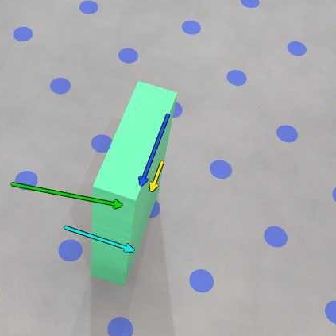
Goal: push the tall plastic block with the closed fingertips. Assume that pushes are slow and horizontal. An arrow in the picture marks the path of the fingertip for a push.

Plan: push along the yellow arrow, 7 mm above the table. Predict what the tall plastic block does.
It slides along with almost no turn.
